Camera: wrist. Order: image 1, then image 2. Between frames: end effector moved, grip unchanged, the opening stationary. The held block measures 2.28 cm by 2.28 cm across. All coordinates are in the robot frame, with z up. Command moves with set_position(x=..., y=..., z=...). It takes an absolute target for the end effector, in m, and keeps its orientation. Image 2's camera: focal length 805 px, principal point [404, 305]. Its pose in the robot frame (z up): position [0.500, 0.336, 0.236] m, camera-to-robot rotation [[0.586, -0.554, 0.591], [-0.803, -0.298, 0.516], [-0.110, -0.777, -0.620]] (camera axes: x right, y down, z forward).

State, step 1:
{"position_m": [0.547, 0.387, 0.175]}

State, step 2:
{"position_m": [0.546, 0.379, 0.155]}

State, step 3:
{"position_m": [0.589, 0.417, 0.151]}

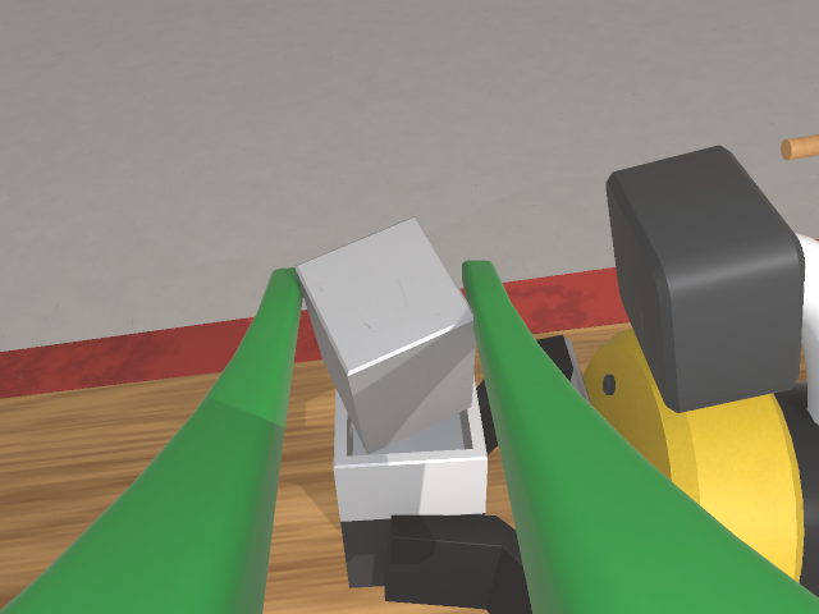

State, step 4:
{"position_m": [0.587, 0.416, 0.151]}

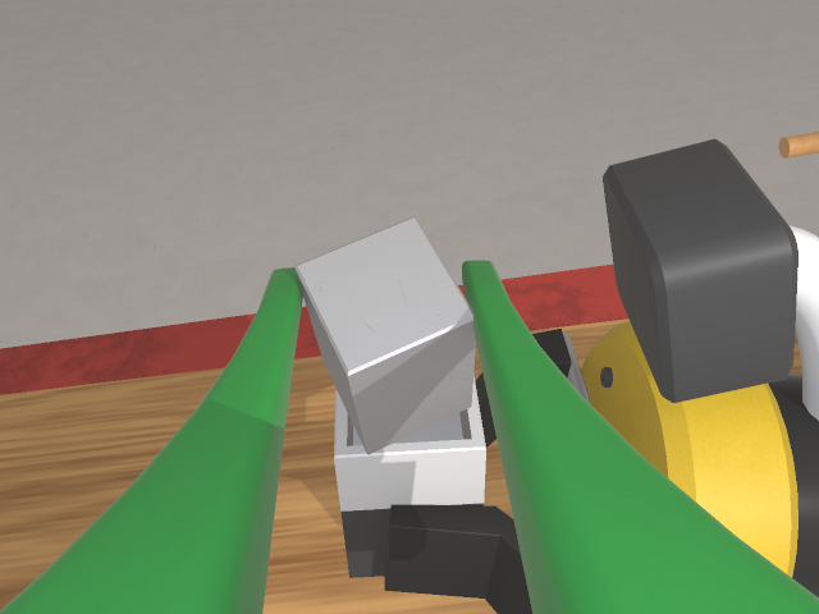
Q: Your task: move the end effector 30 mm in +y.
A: set_position(x=0.587, y=0.446, z=0.151)
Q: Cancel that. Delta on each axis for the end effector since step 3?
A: [-0.002, -0.001, 0.000]
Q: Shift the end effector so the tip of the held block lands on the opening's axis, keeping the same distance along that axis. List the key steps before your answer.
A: Now at [0.587, 0.416, 0.151]
Move by [0.002, -0.001, 0.000]
x: 0.587 + 0.002 = 0.589
y: 0.416 - 0.001 = 0.415
z: 0.151 + 0.000 = 0.151
Answer: set_position(x=0.589, y=0.415, z=0.151)
